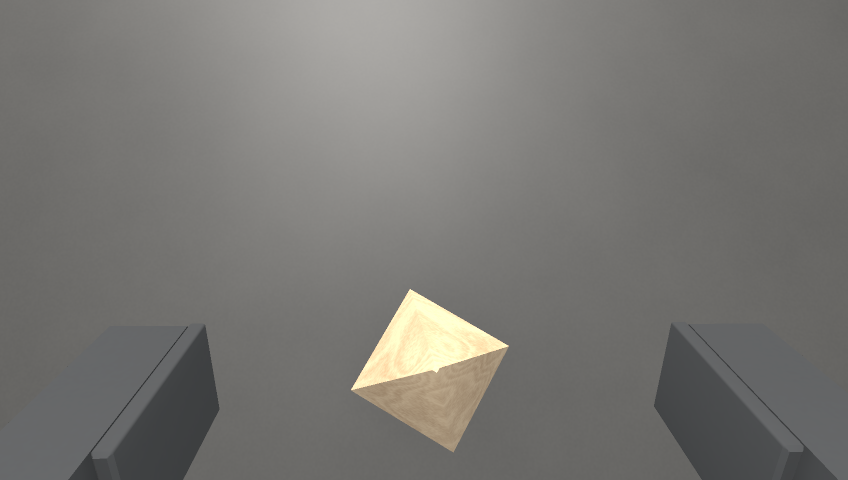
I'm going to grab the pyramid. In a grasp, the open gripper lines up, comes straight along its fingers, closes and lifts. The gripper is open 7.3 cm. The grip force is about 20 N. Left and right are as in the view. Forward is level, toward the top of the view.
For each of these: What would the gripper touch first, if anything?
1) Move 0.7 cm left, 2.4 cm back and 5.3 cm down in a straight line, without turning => The table
